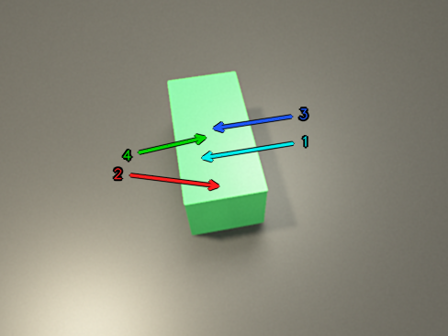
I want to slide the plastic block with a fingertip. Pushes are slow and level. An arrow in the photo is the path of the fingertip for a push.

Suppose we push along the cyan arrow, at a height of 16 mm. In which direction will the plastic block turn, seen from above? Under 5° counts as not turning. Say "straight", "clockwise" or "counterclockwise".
straight
